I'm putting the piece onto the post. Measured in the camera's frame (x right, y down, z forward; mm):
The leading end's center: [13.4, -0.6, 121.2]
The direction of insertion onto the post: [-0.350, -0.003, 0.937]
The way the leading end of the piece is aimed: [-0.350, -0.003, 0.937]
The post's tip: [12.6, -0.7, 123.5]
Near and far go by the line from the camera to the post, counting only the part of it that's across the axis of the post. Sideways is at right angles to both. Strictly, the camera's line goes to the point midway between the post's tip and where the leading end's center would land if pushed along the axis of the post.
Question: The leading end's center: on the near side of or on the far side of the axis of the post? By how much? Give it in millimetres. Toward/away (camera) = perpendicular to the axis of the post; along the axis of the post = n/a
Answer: 0.0 mm

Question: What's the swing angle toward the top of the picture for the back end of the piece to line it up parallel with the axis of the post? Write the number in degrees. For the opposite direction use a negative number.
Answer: 0

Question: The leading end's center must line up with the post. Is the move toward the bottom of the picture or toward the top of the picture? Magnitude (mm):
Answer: Up, 0.1 mm
